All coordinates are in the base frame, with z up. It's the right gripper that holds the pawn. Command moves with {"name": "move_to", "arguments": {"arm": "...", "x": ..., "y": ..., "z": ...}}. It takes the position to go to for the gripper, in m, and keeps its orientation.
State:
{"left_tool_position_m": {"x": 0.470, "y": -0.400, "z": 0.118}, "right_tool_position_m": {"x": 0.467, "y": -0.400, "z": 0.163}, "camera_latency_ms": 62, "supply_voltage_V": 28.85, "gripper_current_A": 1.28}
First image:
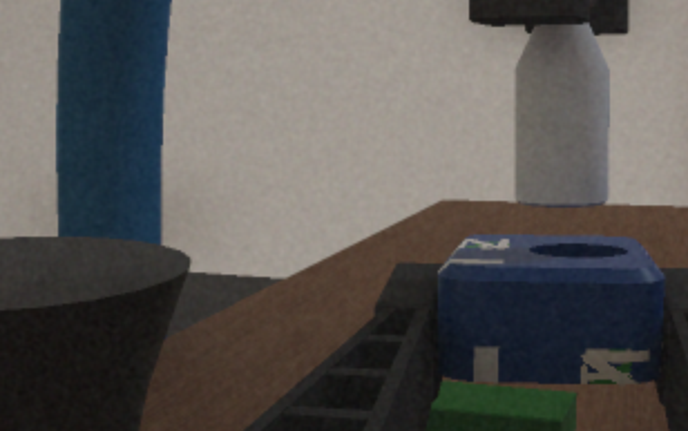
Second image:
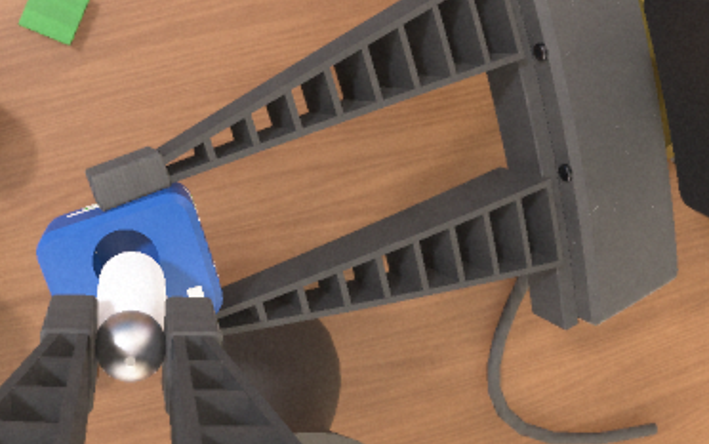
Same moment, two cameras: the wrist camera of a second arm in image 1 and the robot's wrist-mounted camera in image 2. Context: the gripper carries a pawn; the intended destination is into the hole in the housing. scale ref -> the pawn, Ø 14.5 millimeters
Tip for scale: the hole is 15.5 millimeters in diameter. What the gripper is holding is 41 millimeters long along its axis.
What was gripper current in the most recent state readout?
1.28 A
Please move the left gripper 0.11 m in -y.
{"name": "move_to", "arguments": {"arm": "left", "x": 0.470, "y": -0.510, "z": 0.118}}
